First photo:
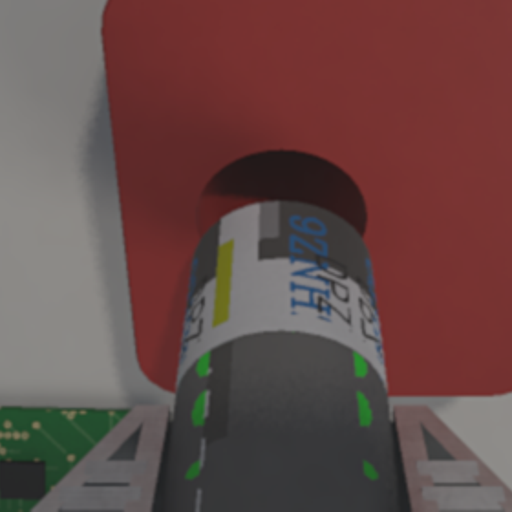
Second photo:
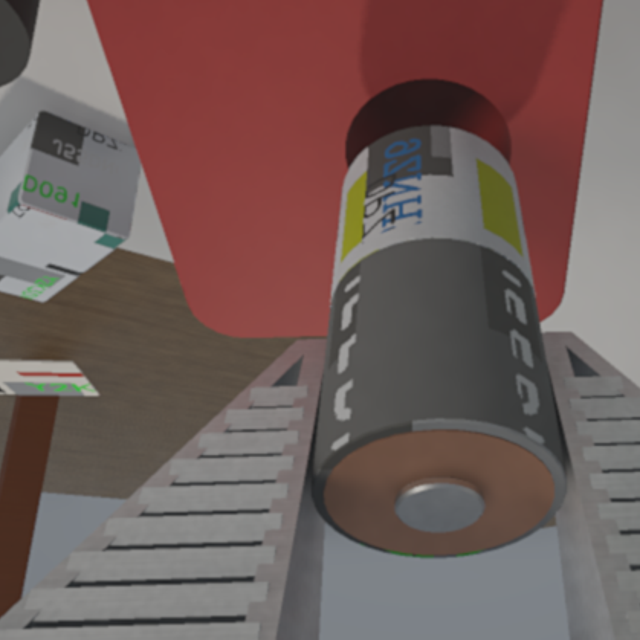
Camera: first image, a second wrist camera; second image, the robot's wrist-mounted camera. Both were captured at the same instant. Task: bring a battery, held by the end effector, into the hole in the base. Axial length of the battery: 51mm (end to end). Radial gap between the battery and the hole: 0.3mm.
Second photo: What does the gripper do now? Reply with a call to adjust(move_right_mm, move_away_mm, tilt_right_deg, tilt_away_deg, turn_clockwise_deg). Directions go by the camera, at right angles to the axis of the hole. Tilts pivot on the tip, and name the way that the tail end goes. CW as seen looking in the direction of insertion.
adjust(0.0, -0.2, 0, 0, 0)
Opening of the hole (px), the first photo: [281, 219]
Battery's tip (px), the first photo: [281, 270]
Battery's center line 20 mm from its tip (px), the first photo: [281, 380]
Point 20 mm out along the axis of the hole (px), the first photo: [281, 314]
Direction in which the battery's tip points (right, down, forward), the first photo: [0.00, -0.51, 0.86]
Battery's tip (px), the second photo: [429, 199]
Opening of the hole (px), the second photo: [428, 153]
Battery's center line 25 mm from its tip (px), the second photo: [433, 321]
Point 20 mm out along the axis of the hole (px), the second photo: [430, 234]
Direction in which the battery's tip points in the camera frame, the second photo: [-0.02, -0.68, 0.73]
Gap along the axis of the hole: 11.7 mm
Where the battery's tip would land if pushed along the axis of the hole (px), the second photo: [428, 155]
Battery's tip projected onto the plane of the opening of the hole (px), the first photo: [281, 218]
